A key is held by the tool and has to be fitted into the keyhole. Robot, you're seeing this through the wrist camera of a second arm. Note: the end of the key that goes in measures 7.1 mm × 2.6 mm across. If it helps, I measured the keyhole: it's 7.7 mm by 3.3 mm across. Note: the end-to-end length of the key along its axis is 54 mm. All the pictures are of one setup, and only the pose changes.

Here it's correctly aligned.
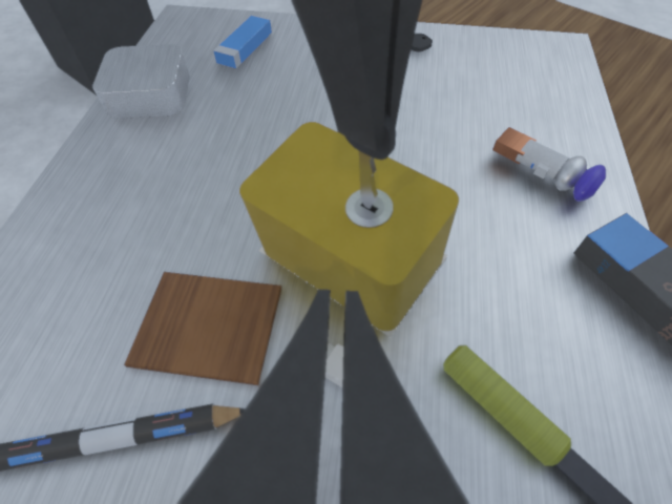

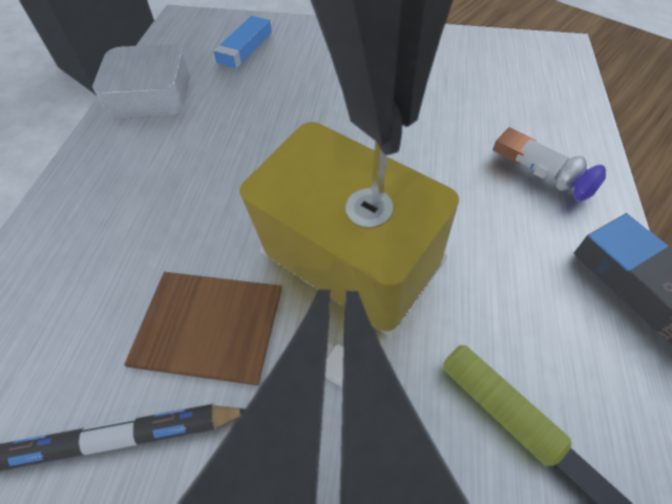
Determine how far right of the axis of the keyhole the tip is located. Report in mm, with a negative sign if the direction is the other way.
3
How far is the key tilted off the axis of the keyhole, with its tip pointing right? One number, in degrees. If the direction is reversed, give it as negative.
-3
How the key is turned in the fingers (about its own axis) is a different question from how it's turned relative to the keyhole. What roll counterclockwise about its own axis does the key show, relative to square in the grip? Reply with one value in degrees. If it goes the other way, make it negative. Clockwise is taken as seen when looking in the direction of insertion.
-20
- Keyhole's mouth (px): [369, 207]
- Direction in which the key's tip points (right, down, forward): [0.02, 0.50, 0.86]

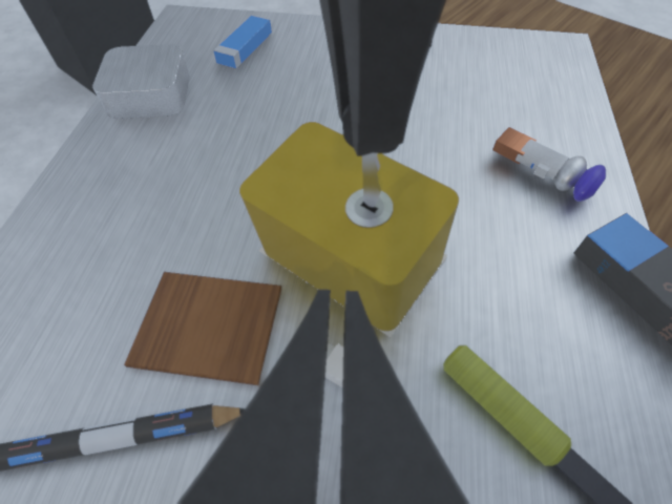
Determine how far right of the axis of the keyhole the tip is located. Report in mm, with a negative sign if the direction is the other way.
1
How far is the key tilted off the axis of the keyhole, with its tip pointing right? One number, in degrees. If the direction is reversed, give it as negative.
0
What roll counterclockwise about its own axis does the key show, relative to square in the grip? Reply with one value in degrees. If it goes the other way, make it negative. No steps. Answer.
-32
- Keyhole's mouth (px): [369, 207]
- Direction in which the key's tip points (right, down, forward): [0.07, 0.49, 0.87]
